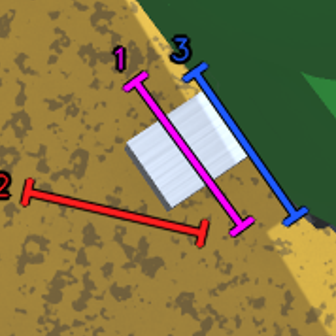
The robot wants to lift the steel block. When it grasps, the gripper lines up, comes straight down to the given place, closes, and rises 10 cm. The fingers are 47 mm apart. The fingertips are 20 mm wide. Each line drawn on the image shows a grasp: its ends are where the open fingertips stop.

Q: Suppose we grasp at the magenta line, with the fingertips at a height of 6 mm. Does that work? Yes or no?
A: Yes
